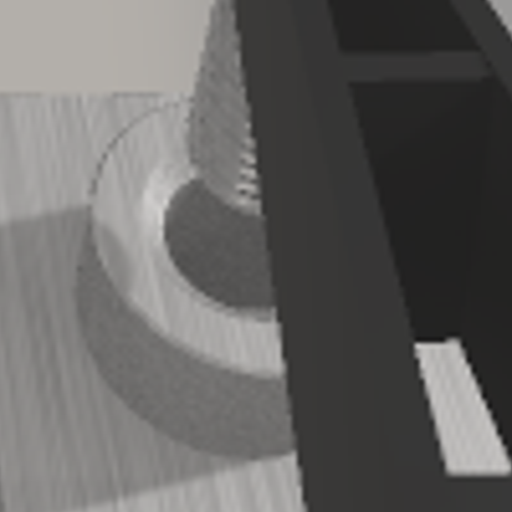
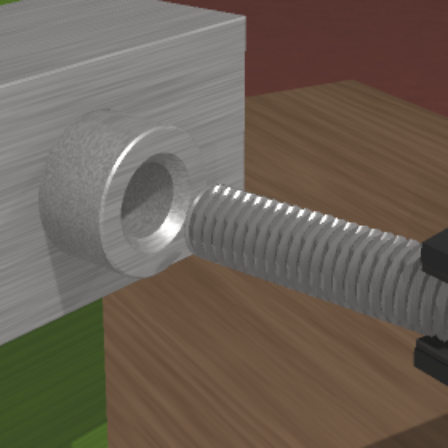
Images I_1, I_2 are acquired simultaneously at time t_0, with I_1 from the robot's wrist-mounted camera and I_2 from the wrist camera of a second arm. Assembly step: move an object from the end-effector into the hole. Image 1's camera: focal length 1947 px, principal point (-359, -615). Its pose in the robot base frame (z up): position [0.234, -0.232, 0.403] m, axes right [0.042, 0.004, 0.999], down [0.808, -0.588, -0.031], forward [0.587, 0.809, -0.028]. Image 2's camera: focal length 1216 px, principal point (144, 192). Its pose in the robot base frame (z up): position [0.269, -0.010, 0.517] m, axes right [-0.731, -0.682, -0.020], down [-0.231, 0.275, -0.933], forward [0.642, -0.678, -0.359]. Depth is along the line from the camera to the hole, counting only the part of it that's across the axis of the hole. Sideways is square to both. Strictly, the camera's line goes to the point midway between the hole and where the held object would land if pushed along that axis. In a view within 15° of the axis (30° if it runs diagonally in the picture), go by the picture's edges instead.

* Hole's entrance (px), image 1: (241, 226)
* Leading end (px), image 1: (258, 154)
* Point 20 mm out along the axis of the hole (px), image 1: (276, 84)
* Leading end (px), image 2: (207, 219)
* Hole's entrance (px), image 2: (156, 203)
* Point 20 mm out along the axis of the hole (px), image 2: (257, 235)
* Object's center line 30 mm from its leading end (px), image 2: (376, 273)
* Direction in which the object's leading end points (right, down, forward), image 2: [-0.73, -0.23, 0.64]
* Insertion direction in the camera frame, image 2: [-0.73, -0.23, 0.64]
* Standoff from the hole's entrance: 10.5 mm
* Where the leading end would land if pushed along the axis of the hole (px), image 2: (156, 203)
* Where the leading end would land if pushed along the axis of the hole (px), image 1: (240, 226)

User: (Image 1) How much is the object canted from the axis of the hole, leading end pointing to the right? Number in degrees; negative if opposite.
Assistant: 0

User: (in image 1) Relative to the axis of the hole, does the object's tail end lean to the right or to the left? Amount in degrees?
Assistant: 0°

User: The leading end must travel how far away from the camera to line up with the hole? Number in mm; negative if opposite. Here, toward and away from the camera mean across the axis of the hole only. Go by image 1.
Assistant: 0.0

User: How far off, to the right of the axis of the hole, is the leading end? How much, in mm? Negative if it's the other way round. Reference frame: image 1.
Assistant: 0.0

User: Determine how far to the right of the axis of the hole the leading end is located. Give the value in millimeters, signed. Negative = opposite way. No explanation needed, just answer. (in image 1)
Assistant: 0.0
